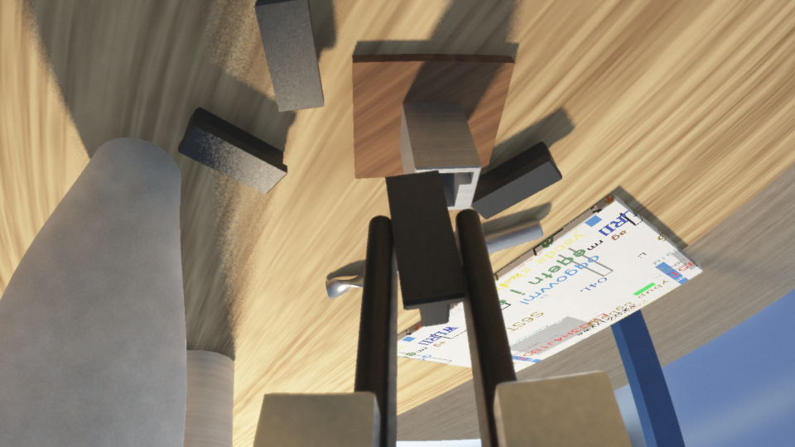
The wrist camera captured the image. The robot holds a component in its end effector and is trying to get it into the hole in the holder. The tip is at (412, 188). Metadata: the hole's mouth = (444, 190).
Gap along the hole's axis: 8 mm
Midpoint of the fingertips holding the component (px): (425, 238)
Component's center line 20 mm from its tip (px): (424, 253)
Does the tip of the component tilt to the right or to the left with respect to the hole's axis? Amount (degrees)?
0.5° left
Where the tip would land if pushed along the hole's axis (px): (409, 167)
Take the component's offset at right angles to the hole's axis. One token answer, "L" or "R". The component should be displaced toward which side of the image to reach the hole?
R
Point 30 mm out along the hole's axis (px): (465, 281)
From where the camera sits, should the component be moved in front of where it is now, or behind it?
behind
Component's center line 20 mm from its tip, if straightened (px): (424, 253)
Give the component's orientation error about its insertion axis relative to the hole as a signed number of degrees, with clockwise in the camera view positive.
-7.3°
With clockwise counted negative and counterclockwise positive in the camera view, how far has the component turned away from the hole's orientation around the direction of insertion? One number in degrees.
+7.3°
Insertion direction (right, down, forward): [-0.11, -0.79, 0.60]
